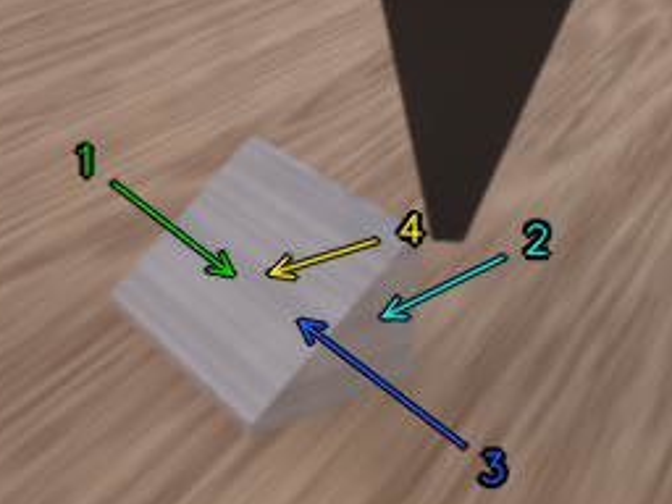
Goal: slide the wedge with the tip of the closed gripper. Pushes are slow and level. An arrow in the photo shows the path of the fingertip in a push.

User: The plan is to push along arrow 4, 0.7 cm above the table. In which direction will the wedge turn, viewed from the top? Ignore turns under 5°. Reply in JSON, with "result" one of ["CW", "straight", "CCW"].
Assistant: {"result": "CCW"}
